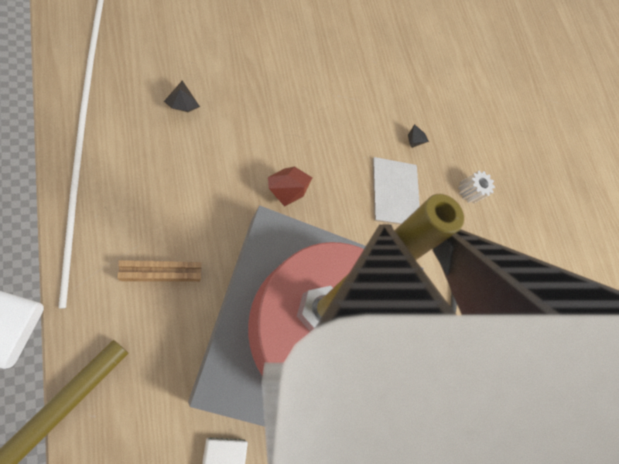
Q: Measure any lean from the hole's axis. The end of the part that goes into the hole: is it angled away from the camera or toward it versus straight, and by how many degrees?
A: Away from the camera, 2°
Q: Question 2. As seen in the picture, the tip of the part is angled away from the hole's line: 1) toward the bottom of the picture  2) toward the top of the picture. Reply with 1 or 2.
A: 1
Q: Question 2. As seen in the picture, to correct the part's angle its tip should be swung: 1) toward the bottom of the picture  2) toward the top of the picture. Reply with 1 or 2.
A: 2
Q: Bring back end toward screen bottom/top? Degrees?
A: Toward screen bottom, 7°
